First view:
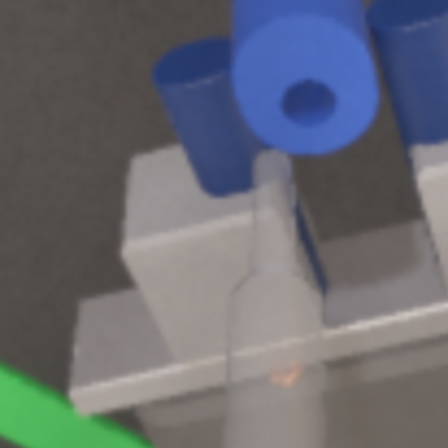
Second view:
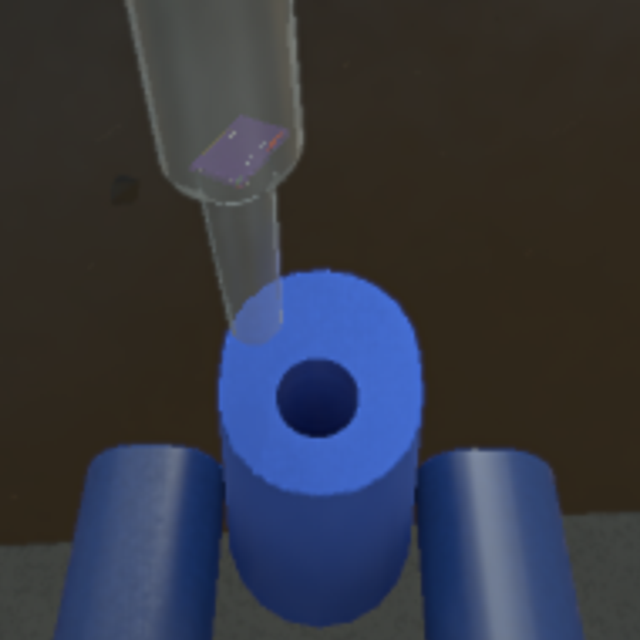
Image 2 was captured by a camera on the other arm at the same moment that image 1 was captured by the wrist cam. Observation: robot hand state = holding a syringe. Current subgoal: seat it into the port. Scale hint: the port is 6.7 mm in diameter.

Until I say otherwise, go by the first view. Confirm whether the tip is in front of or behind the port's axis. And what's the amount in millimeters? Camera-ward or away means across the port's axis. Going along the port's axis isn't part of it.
Behind, 1.3 mm
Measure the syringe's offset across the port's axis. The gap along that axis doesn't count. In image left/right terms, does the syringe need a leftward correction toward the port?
No
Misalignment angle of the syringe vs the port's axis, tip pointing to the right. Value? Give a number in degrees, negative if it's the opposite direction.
1
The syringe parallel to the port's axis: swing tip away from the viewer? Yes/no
Yes
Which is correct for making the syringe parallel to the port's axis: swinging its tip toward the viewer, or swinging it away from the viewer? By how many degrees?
Away, 7°
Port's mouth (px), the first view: (308, 103)
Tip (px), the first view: (273, 162)
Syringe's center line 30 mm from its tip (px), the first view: (275, 384)
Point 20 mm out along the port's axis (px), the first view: (316, 209)
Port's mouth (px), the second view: (317, 396)
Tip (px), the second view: (255, 319)
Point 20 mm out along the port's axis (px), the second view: (318, 219)
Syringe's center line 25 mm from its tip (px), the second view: (223, 88)
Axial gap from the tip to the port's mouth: 9.6 mm
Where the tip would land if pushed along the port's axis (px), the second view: (259, 398)
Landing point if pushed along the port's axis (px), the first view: (271, 114)
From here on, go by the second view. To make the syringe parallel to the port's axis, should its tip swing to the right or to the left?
Left
